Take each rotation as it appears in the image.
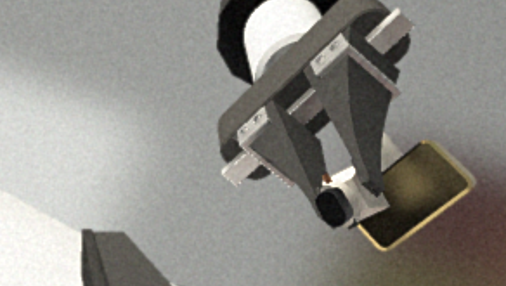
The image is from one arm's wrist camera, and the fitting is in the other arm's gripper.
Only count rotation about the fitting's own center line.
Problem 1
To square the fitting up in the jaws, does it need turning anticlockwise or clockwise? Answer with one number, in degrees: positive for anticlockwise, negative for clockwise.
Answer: 13.3
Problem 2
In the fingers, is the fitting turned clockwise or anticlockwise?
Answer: Clockwise
